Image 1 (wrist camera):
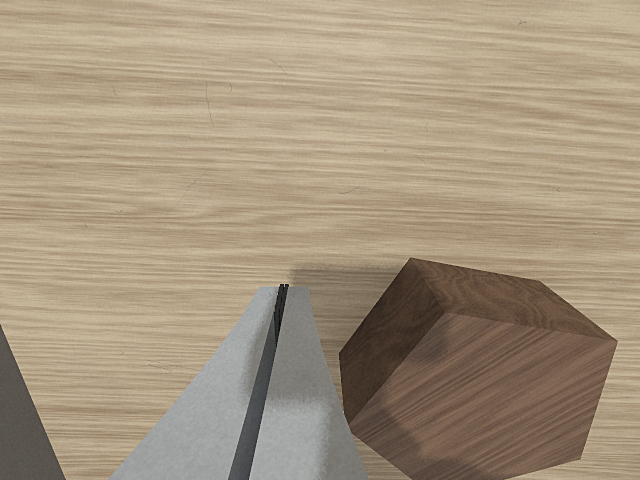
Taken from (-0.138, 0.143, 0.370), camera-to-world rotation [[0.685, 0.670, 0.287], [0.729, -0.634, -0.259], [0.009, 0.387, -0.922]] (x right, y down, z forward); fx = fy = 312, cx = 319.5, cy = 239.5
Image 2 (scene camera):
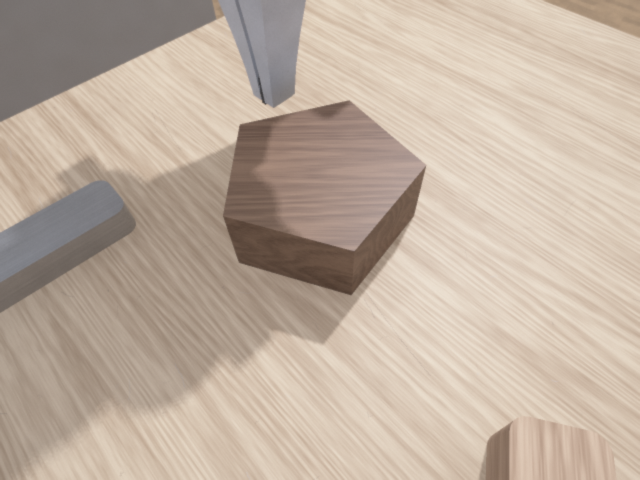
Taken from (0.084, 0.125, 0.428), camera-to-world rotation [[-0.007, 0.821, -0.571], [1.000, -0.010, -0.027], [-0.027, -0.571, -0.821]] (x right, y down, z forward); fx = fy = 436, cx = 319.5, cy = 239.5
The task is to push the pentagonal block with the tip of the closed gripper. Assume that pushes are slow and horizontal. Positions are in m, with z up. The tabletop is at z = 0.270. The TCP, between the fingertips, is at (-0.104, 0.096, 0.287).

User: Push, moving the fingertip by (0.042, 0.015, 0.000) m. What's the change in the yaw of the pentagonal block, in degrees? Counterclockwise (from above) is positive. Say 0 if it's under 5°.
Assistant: 0

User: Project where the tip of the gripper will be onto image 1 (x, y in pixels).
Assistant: (403, 353)
